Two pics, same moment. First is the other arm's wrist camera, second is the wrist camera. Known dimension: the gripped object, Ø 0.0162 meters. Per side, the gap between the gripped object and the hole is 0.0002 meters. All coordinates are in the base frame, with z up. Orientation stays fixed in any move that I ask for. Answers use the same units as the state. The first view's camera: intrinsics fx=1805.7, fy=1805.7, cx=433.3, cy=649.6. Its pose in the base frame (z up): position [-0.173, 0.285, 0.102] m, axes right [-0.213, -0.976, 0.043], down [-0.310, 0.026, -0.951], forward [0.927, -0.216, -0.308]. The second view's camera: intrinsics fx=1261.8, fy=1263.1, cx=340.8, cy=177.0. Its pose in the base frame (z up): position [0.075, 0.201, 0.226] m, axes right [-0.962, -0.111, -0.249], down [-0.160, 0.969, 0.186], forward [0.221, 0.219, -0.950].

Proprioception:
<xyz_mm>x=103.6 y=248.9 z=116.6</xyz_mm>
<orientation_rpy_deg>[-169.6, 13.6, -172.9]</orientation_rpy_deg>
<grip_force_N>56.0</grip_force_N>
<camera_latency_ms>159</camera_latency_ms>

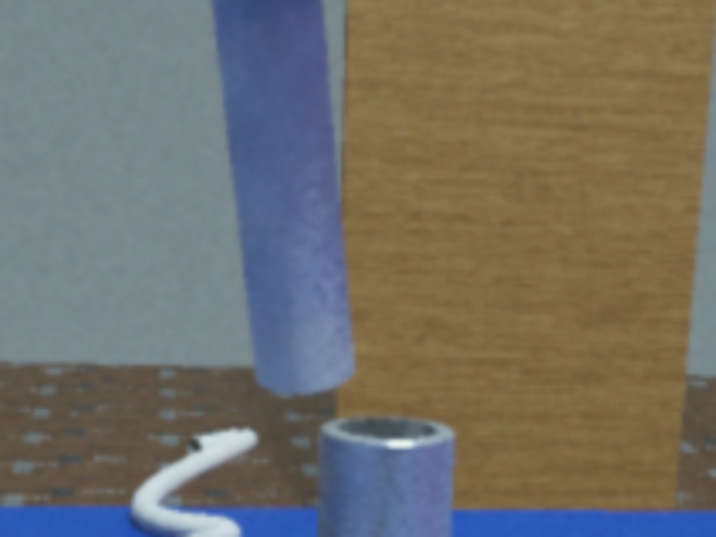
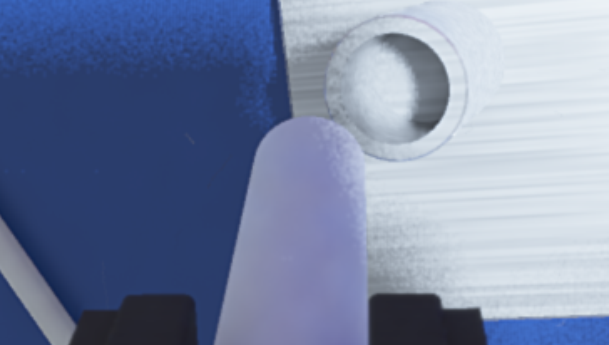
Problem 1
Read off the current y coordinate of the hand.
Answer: 248.9 mm
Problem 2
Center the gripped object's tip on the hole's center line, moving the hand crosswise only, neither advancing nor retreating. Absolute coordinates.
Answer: x=94.1 y=236.7 z=116.6
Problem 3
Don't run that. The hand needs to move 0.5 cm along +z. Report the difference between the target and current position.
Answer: x=0.0 y=0.0 z=5.0
